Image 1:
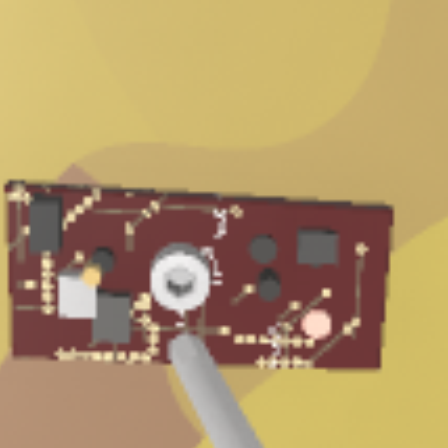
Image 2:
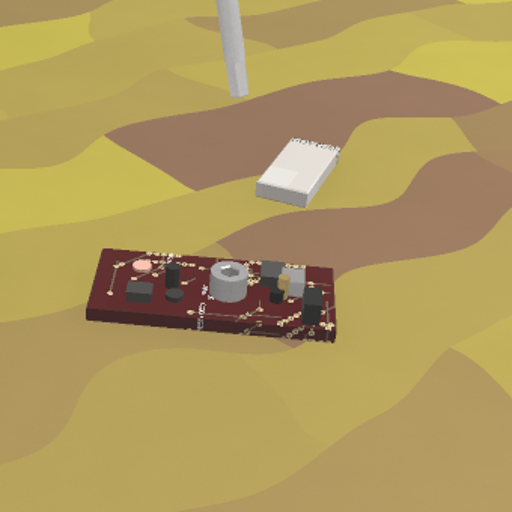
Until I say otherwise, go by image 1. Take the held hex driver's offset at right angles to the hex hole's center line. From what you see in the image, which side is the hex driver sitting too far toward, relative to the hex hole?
The right
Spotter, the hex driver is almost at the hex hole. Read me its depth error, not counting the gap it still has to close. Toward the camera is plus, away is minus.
+9.4 mm
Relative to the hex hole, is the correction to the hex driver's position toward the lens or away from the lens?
Away from the lens
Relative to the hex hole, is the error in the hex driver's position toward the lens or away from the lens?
Toward the lens
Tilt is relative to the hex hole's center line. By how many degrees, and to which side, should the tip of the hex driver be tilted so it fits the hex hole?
13° to the right
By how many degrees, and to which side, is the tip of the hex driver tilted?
13° to the left
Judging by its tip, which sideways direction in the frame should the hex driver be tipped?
Right
